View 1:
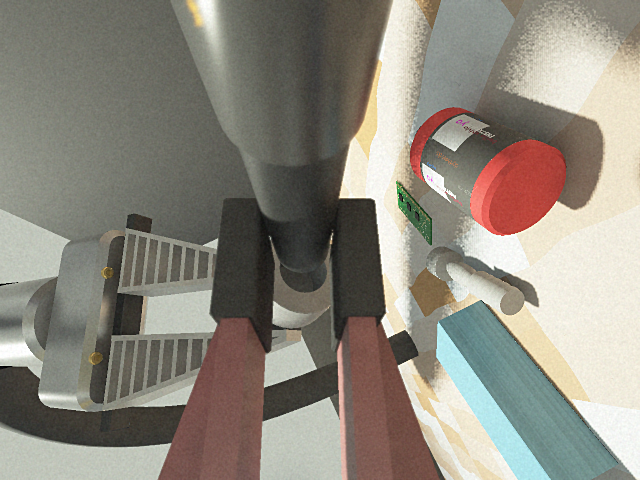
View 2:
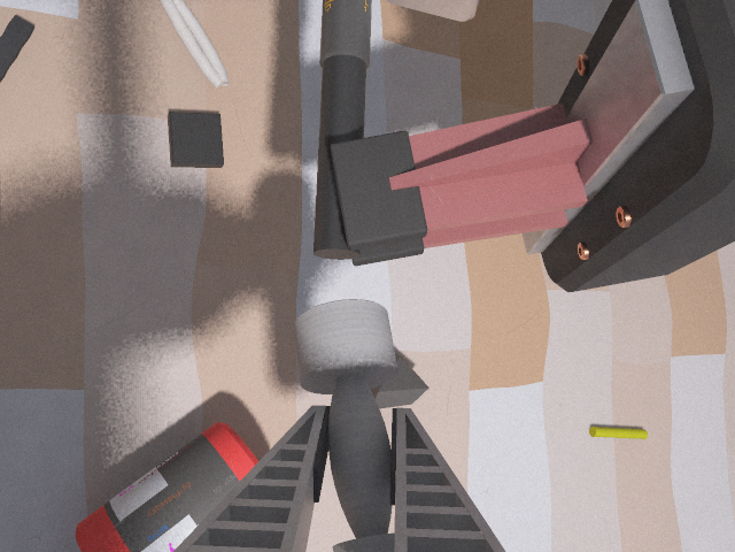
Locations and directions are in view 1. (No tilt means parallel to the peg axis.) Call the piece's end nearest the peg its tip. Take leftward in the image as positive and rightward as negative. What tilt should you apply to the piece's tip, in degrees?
16°
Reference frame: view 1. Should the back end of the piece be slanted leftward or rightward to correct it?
It should be slanted rightward.
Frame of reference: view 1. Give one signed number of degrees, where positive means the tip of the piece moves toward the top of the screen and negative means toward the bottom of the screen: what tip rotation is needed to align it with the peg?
-11
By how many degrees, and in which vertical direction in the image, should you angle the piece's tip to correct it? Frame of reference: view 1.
11° down
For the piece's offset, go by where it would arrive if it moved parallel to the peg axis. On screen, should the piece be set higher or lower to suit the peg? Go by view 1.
higher
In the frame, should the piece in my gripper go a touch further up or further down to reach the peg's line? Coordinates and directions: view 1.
up
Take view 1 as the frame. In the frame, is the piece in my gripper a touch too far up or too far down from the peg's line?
down
